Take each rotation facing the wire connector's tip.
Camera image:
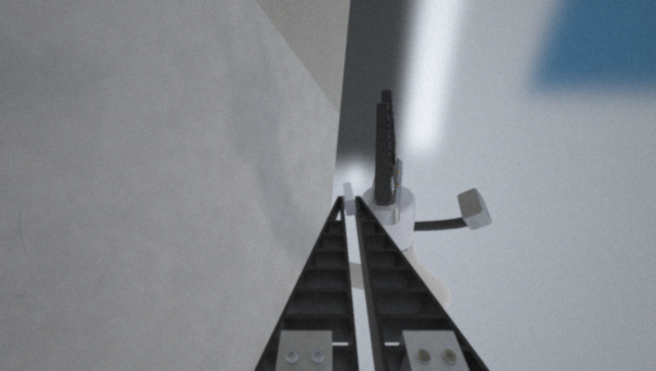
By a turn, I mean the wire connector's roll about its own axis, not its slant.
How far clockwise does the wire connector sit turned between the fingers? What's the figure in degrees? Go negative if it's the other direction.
6.5
